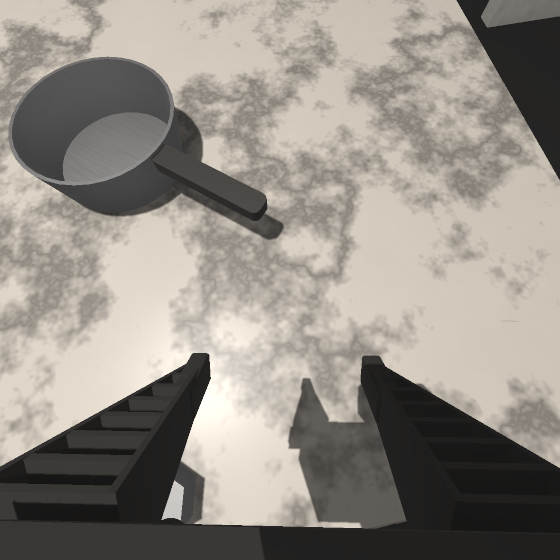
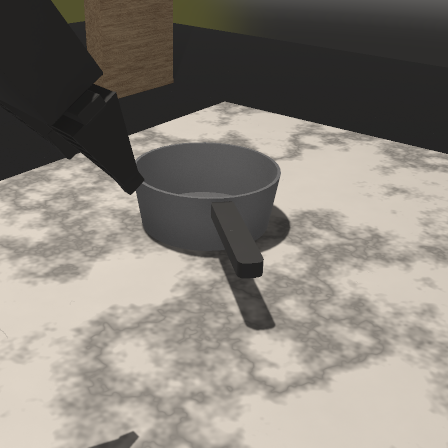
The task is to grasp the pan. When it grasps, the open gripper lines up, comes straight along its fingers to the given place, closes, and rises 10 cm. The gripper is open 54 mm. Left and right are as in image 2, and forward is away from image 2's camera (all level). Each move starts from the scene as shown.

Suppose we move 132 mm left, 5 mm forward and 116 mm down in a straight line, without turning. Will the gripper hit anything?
No

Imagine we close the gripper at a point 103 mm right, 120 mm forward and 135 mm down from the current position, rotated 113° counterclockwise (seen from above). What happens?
It slips out as the fingers close.
